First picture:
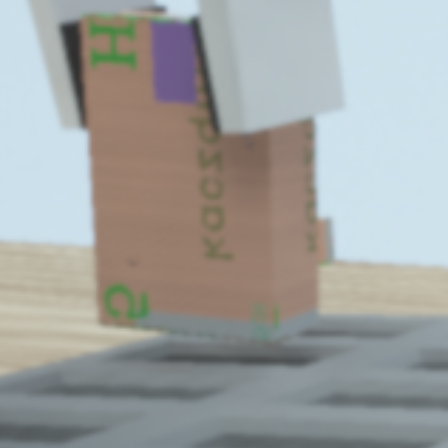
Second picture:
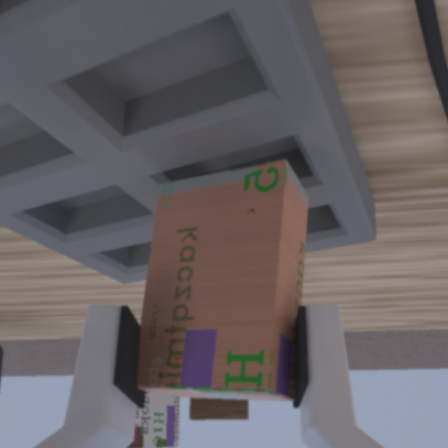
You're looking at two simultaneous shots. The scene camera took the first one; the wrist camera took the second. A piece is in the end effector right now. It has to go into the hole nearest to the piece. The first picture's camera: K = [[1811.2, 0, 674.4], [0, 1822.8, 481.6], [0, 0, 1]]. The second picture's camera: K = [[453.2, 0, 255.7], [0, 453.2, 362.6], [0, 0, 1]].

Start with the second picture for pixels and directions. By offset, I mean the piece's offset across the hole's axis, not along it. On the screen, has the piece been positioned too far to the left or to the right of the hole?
It has been positioned too far to the left.
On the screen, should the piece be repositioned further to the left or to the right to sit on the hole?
It should be repositioned further to the right.
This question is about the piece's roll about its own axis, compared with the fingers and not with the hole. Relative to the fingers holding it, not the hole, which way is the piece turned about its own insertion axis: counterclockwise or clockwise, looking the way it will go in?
Counterclockwise
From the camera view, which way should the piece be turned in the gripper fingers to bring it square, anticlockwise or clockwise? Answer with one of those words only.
clockwise
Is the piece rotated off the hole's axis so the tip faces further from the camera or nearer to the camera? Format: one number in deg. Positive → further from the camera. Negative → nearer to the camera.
1
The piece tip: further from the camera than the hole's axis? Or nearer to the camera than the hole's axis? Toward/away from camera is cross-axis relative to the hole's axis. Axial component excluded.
Nearer
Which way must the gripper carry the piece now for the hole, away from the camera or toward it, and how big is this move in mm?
Away from the camera, 4 mm.
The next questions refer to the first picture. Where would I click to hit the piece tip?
[210, 326]
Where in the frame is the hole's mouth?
[232, 353]
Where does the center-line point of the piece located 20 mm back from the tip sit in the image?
[205, 206]
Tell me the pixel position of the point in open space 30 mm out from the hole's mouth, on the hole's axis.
[218, 174]
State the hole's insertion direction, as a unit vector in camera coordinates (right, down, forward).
[0.02, 0.98, 0.22]
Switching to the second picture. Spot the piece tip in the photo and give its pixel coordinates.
[234, 189]
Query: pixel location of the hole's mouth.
[237, 180]
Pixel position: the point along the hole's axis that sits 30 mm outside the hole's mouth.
[237, 293]
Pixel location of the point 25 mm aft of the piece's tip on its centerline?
[224, 287]
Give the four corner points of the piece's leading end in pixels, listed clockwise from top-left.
[162, 183], [285, 158], [306, 195], [193, 213]
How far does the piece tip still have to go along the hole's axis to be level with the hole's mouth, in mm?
5 mm
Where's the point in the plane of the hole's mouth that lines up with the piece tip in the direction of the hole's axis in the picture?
[234, 169]
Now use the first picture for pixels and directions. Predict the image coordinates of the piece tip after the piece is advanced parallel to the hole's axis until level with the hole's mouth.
[212, 357]
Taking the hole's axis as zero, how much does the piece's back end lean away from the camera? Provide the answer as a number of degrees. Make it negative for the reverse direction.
-5
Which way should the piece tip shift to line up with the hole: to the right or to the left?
Right
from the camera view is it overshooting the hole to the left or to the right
to the left
